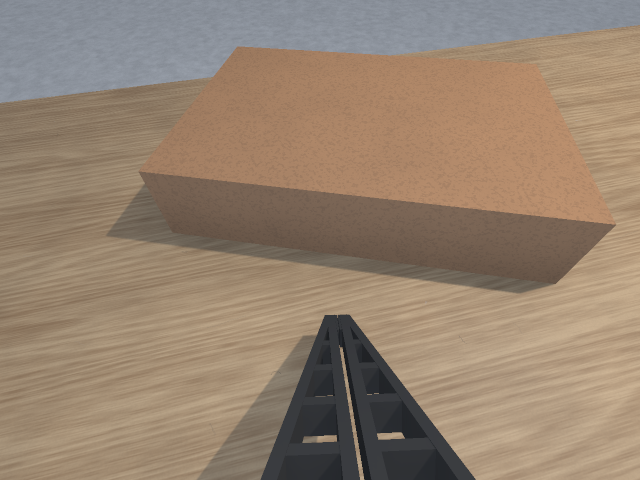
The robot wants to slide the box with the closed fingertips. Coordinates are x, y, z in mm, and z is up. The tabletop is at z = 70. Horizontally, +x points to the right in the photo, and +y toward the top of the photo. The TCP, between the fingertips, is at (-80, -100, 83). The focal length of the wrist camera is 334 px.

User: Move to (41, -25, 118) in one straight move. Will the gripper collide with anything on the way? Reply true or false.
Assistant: true

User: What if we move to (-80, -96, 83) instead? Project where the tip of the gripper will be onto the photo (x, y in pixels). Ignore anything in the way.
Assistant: (336, 316)

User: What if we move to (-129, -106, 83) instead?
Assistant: (223, 336)

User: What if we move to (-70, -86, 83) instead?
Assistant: (356, 296)

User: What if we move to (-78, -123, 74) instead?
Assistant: (341, 384)

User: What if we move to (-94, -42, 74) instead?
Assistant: (309, 237)

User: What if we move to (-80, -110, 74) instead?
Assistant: (337, 352)

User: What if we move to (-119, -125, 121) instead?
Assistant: (214, 347)
